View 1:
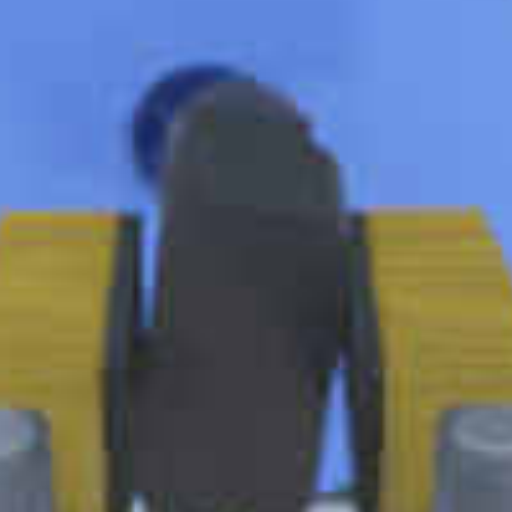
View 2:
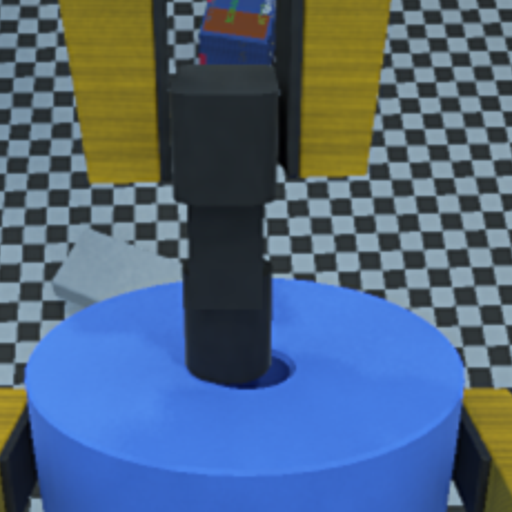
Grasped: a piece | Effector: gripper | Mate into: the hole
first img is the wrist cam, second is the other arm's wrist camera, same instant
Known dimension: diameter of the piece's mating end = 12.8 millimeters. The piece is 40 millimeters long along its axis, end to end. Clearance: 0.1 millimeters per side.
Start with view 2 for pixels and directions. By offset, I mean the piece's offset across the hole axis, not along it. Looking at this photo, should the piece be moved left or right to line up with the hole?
It should be moved right.
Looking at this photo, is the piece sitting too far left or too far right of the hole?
It's sitting too far left.
